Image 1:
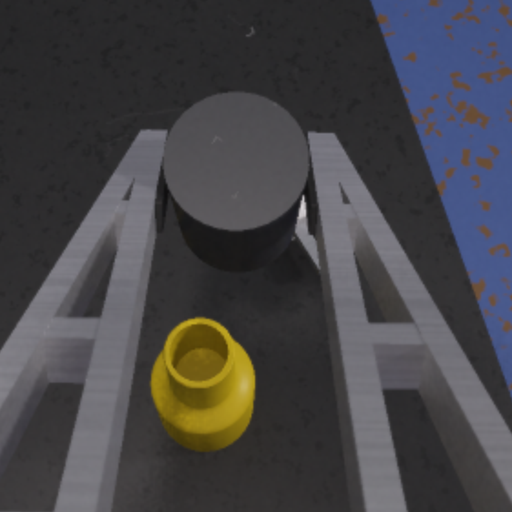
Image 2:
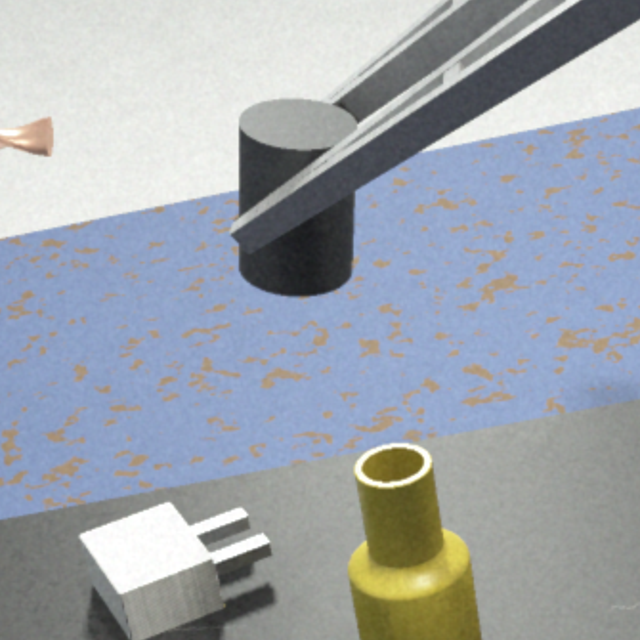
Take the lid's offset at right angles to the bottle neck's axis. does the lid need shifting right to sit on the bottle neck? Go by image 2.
yes
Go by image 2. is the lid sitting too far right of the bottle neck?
no
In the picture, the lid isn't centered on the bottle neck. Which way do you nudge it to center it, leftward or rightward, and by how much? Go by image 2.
Rightward, 11.5 mm
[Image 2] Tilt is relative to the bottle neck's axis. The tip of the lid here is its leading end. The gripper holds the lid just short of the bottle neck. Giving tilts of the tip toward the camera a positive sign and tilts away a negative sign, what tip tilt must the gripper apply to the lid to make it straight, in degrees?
+2°
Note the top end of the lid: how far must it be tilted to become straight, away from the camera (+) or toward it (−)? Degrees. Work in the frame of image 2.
2°
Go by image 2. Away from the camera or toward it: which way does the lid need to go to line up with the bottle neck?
toward
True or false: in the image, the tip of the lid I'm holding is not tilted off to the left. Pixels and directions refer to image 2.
False
